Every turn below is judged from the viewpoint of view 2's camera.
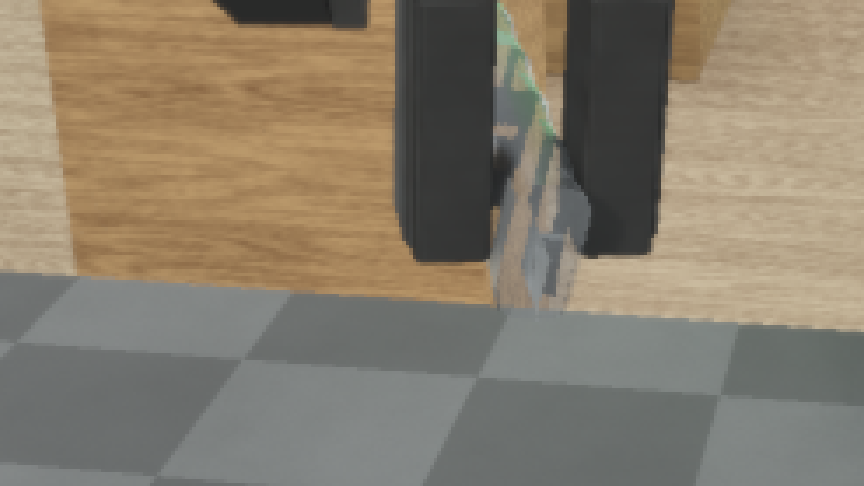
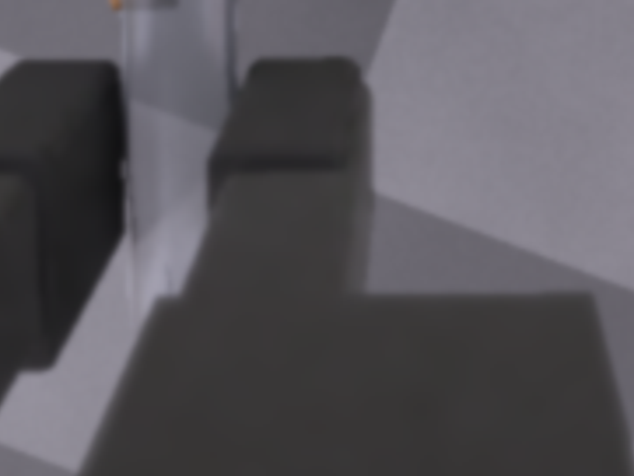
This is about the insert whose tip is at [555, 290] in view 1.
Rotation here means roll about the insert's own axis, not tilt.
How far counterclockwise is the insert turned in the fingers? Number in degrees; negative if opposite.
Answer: +10

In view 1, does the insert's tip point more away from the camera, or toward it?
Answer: toward
